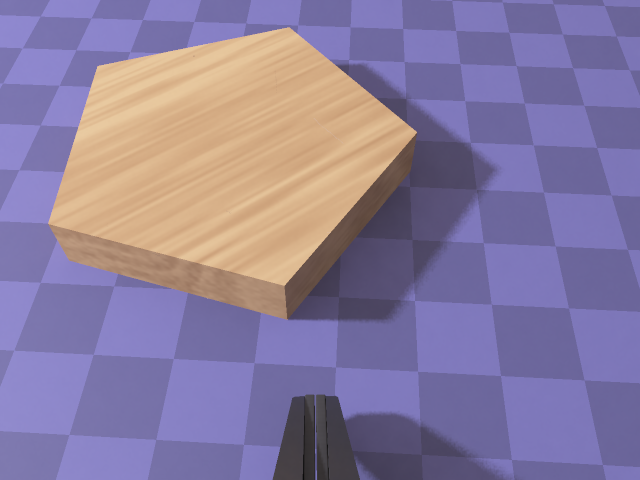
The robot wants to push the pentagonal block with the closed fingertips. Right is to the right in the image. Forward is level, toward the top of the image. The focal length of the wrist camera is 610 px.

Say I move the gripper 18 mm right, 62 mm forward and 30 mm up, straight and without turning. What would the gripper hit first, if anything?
Nothing
